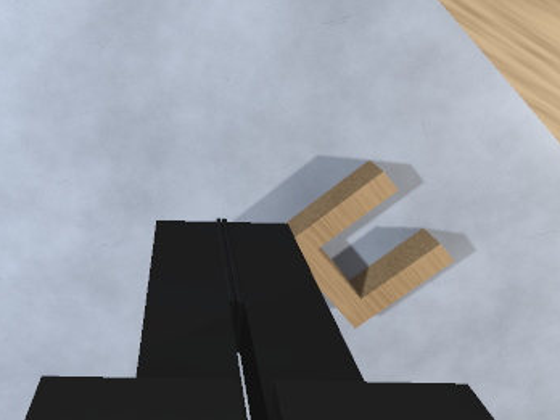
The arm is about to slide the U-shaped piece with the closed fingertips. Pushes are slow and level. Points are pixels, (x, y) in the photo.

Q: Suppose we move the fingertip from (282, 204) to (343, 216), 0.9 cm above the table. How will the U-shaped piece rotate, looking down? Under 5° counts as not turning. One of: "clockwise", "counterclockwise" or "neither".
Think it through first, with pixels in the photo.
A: In the photo, it goes mostly right.
The center of mass is at (353, 251).
The push's line passes above the center of mass.
Pushing right, above the center of mass, turns it clockwise.
Answer: clockwise
